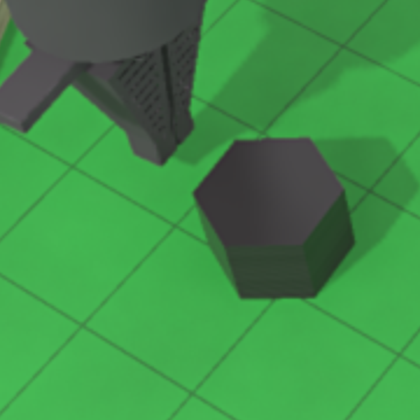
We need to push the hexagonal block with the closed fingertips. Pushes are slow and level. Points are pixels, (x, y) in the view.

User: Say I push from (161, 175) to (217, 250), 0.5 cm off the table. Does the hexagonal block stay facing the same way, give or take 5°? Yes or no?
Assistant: No
